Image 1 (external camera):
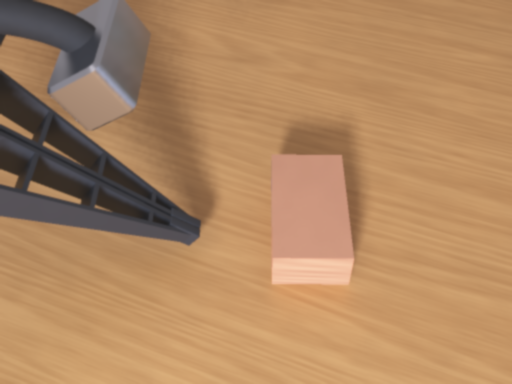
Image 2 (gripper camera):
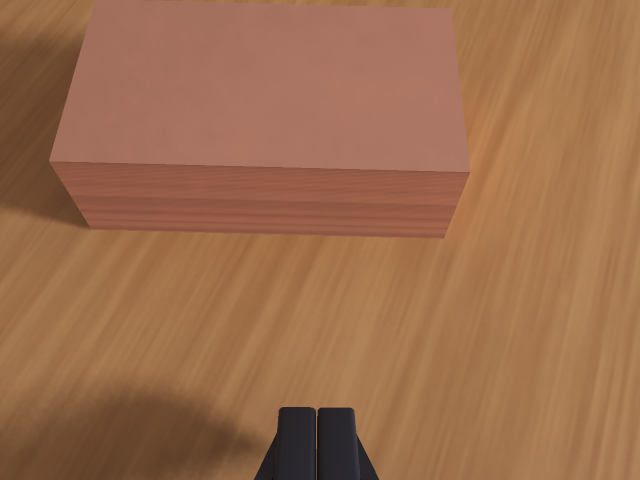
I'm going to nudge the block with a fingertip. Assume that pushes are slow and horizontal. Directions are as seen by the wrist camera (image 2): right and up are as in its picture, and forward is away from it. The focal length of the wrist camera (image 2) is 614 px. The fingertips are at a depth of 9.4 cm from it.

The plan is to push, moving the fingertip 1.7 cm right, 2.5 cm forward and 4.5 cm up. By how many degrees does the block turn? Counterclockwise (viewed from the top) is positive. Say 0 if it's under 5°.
19

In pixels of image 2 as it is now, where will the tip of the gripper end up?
(404, 159)

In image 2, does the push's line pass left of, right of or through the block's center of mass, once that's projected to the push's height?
Right of it
